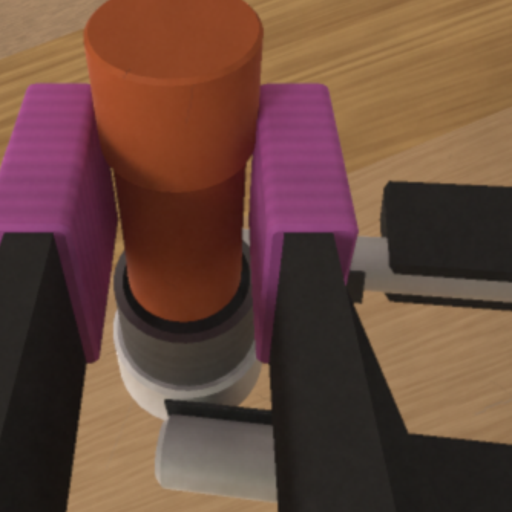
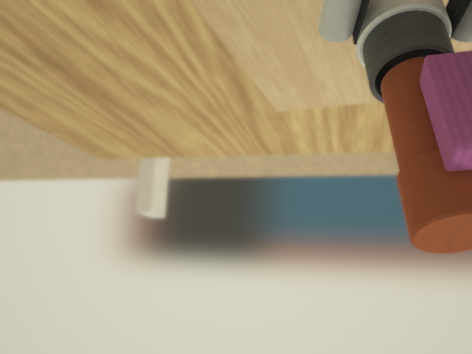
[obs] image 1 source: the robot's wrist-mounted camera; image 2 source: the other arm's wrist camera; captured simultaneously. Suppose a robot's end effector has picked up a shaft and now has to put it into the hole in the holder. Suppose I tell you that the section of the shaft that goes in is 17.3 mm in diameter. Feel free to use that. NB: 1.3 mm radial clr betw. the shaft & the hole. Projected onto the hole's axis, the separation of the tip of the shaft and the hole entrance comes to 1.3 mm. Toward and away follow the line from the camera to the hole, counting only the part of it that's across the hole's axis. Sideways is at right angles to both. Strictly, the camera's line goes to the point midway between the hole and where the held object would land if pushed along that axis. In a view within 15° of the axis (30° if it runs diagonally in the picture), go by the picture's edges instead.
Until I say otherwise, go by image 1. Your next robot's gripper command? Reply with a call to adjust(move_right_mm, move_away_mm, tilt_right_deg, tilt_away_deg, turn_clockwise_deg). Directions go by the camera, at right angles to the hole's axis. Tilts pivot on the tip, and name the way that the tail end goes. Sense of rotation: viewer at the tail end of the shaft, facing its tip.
adjust(0.2, 0.0, -1, 0, 0)
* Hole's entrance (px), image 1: x=186, y=275
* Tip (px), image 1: x=184, y=270
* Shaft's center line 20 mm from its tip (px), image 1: x=180, y=183
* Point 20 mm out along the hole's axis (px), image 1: x=181, y=189
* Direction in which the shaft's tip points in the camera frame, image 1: [0.00, 0.75, 0.66]
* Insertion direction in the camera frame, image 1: [0.01, 0.76, 0.65]
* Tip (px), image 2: x=414, y=81
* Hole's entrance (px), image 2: x=413, y=77
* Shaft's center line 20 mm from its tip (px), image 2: x=431, y=140
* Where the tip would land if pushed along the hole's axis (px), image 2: x=413, y=78
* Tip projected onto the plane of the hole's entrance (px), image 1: x=185, y=275
